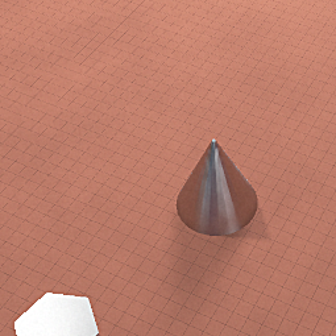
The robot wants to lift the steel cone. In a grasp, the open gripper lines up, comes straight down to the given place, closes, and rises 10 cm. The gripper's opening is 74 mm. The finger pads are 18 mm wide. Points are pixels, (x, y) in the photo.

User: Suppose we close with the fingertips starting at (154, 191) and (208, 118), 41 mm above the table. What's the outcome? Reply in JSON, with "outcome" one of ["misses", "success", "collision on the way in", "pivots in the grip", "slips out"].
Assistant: {"outcome": "misses"}
